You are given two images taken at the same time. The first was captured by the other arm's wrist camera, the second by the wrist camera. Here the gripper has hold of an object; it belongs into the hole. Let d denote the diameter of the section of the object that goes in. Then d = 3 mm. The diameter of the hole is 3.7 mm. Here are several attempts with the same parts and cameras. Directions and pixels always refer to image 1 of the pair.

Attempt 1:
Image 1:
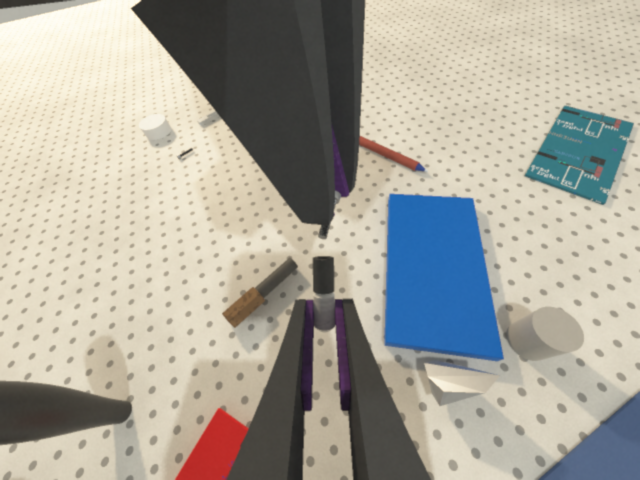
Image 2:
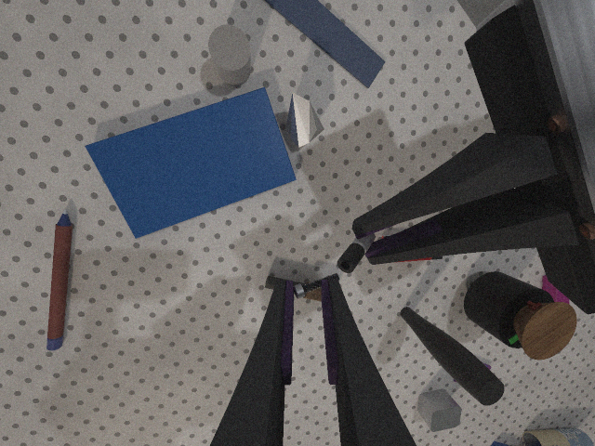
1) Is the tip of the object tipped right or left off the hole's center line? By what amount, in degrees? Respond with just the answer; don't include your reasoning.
15.5° left
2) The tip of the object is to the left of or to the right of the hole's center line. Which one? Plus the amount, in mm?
0.2 mm left
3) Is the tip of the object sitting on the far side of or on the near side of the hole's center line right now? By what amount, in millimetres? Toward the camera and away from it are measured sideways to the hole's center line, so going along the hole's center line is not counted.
0.1 mm to the near side
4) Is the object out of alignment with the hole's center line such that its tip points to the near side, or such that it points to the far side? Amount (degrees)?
31.2° to the near side
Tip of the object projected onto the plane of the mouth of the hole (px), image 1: (322, 258)
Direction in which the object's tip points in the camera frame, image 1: [-0.25, 0.89, -0.38]
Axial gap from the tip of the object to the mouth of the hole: 6.5 mm

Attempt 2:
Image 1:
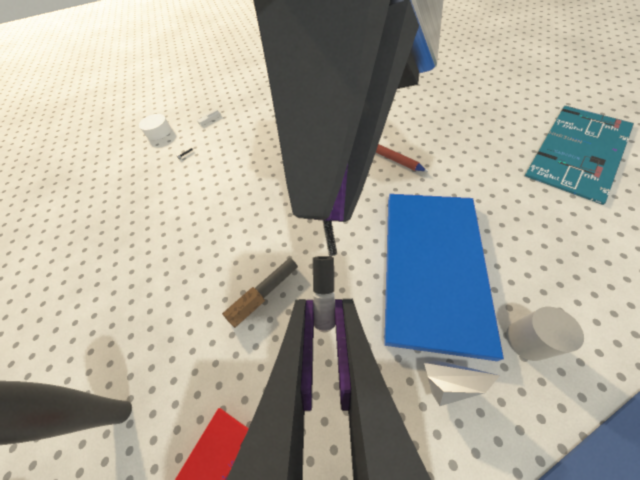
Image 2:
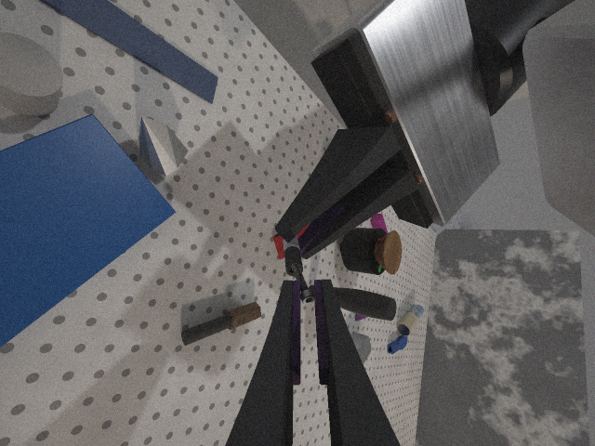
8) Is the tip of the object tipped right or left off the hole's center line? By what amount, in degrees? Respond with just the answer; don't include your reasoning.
9.1° right
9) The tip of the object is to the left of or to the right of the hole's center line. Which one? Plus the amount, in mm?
3.1 mm right
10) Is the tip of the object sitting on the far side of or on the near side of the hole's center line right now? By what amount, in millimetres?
2.0 mm to the near side
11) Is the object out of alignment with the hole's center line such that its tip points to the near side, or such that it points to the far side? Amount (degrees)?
7.3° to the far side
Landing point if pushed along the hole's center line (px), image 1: (333, 259)
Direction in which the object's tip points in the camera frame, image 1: [0.18, 0.95, 0.26]
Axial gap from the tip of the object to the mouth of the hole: 1.4 mm
